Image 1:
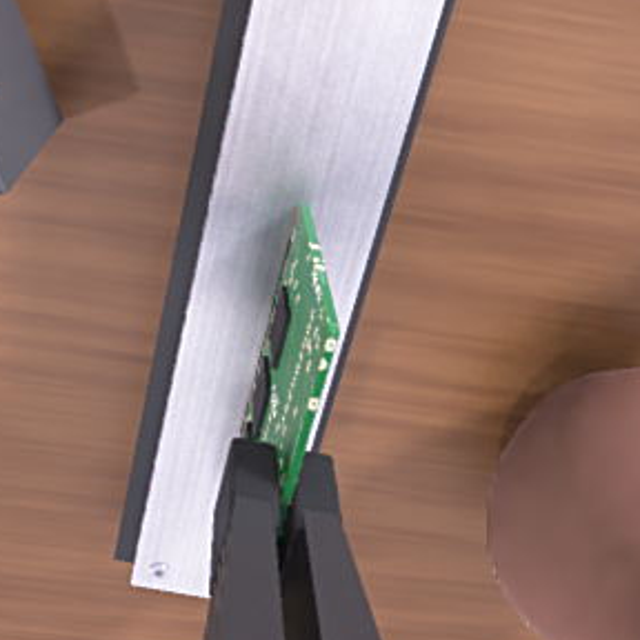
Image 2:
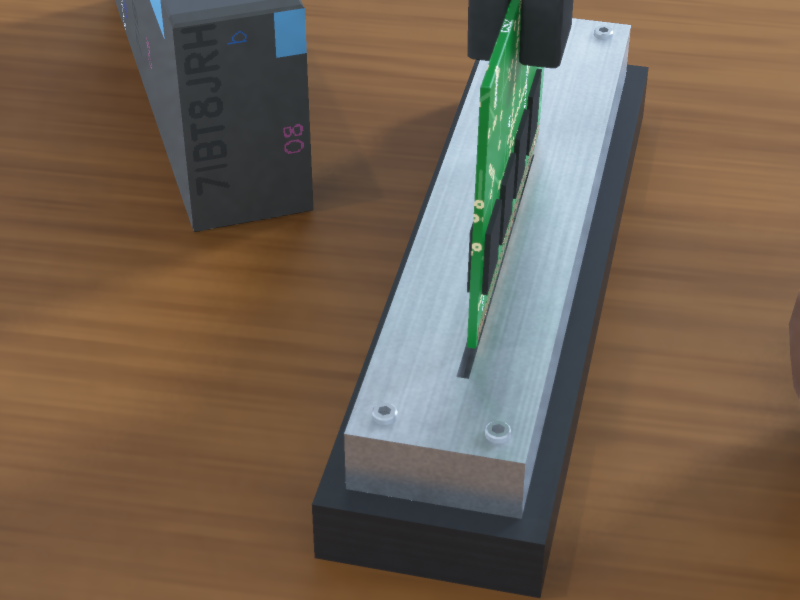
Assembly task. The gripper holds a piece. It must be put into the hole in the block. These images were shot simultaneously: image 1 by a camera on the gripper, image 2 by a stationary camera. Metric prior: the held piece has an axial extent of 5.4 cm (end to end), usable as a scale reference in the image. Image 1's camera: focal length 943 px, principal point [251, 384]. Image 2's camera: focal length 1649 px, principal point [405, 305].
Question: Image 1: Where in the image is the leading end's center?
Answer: [262, 367]

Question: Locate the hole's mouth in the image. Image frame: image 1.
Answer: [254, 398]

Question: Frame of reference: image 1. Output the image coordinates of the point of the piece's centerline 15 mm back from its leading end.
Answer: [265, 405]

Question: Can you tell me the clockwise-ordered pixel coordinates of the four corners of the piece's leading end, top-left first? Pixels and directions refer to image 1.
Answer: [298, 209], [307, 211], [231, 502], [224, 501]

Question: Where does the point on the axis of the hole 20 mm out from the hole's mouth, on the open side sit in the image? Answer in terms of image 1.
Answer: [255, 452]

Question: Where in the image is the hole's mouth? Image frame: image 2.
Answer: [498, 256]

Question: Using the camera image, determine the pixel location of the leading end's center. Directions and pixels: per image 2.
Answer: [505, 232]

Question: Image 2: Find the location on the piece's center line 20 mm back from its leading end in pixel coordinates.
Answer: [511, 145]

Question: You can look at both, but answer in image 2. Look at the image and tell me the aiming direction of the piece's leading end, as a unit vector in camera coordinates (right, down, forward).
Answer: [-0.01, 0.76, 0.65]

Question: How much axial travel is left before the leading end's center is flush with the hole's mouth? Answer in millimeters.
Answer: 0.2 mm

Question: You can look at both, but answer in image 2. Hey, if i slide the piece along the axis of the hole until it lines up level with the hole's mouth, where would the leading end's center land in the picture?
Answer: [505, 233]

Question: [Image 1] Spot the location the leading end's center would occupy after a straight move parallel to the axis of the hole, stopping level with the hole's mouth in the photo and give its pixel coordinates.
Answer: [262, 367]

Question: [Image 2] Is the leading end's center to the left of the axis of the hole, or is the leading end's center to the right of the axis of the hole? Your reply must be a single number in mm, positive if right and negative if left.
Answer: +1.1

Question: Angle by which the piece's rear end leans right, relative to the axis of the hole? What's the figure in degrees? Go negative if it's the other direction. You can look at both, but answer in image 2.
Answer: +1

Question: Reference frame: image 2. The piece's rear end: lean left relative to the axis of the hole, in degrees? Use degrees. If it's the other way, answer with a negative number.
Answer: -1

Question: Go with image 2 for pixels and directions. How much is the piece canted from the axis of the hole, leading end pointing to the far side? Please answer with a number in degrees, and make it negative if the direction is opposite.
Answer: 0

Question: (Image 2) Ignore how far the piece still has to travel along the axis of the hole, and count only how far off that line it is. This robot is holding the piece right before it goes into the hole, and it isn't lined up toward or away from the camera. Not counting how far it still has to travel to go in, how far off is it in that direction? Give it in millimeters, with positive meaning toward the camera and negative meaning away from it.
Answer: -7.1 mm

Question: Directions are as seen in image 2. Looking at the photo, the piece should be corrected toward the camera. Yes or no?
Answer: Yes
